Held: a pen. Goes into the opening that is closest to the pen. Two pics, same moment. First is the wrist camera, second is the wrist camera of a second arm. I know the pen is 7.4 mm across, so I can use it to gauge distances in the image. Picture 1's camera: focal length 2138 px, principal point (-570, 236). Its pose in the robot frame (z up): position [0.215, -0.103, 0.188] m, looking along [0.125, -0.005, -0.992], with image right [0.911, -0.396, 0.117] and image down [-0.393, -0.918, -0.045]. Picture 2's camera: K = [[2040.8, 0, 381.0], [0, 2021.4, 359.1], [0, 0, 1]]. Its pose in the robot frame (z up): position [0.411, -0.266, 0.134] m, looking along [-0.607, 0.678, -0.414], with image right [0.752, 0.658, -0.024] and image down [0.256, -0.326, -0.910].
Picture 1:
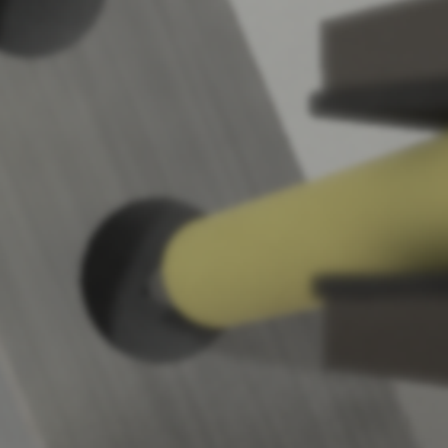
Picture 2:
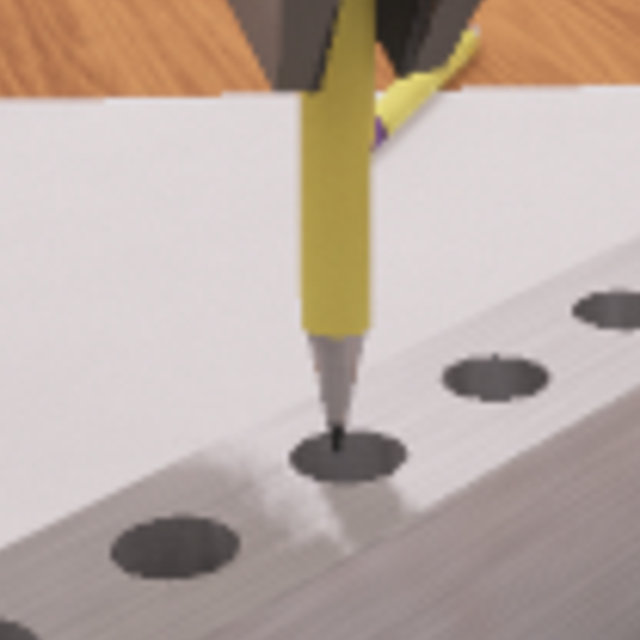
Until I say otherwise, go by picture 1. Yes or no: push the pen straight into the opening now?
No. Swing the pen's rear end 5° toward the bottom of the picture and 5° away from the viewer, pivoting on its leading end. Then guide it straight in.
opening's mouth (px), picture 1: (159, 280)
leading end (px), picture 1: (146, 291)
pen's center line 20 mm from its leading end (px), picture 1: (255, 261)
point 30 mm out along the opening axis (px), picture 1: (386, 267)
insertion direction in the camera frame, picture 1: [-0.12, 0.05, 0.99]
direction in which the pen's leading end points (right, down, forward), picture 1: [-0.02, 0.12, 0.99]
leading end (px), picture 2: (336, 451)
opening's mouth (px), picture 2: (348, 455)
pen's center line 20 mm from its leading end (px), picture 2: (336, 266)
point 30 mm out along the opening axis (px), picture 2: (339, 184)
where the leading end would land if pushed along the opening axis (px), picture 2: (336, 453)
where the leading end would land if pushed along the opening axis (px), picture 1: (145, 291)
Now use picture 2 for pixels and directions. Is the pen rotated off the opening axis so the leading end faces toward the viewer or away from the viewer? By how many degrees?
7° toward
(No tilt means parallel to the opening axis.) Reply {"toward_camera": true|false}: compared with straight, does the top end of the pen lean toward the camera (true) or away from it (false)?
{"toward_camera": false}
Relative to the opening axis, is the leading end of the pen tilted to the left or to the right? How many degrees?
2° left
